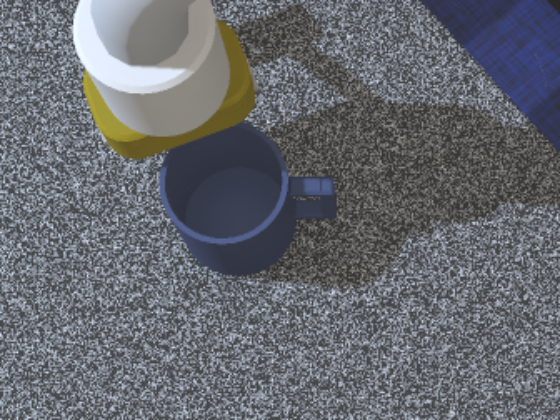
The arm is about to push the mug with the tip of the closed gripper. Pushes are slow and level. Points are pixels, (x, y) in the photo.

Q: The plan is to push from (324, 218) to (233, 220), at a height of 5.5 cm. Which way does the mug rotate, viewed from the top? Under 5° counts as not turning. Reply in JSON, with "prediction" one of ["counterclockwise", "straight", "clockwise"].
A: {"prediction": "clockwise"}
